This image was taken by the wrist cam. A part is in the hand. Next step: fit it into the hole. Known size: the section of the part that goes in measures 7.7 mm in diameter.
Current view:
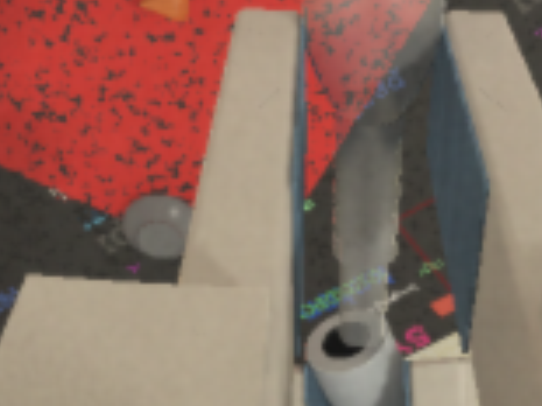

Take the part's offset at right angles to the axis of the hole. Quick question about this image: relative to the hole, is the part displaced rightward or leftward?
It's displaced rightward.
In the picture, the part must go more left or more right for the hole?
More left
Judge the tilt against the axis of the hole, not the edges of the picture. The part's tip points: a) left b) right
a
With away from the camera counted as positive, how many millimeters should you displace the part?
2.1 mm
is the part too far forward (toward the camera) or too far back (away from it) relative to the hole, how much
too far forward, 2.1 mm
